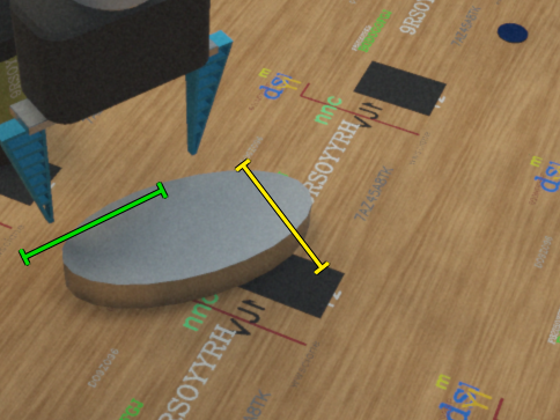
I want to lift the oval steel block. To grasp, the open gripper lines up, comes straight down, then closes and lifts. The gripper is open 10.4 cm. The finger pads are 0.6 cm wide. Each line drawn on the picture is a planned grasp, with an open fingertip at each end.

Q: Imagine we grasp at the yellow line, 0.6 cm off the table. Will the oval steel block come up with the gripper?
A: No.
